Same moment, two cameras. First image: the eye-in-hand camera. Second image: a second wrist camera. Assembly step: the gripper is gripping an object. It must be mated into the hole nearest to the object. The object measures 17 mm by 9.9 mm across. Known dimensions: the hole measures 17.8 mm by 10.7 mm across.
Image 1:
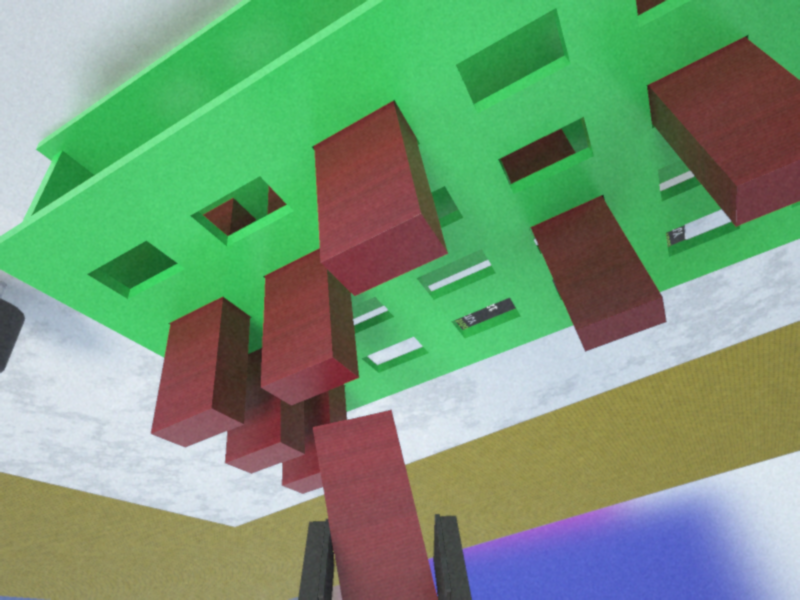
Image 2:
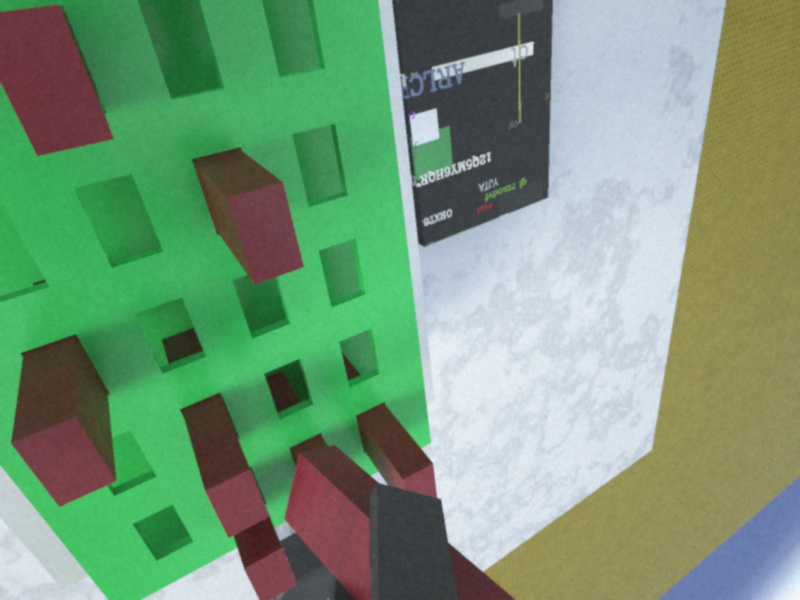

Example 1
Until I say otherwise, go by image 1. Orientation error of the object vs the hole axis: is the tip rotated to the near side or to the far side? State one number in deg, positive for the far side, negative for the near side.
-12
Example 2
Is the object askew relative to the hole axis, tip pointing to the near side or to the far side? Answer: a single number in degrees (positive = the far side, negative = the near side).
-12
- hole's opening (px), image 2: (289, 389)
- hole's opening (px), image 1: (356, 319)
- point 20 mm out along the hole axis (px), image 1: (363, 384)
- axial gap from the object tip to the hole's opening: 33.2 mm
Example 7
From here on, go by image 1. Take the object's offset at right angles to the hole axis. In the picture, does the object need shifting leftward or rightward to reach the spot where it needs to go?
It needs shifting rightward.
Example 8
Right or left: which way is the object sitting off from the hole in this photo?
left
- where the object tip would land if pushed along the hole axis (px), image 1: (342, 307)
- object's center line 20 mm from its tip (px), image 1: (372, 519)
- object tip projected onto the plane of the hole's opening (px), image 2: (267, 399)
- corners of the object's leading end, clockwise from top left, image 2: (299, 452), (334, 444), (318, 506), (283, 518)
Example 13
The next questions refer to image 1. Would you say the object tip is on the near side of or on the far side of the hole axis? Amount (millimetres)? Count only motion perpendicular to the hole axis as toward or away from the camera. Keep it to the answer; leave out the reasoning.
5.9 mm to the near side
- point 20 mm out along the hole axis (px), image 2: (315, 432)
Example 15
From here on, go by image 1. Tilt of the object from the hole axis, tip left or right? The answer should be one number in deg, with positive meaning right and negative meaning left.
-6
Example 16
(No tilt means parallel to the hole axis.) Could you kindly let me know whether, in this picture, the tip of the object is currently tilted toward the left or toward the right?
The tip is tilted toward the left.
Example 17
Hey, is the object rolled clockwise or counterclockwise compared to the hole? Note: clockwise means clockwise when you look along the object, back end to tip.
clockwise
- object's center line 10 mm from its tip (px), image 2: (335, 506)
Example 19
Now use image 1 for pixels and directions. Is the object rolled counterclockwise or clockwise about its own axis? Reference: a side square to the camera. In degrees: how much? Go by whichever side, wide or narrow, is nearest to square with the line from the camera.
2° clockwise
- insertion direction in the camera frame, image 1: [-0.14, -0.77, 0.63]
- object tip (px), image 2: (309, 481)
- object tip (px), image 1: (353, 424)
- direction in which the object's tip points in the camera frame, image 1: [-0.24, -0.87, 0.44]
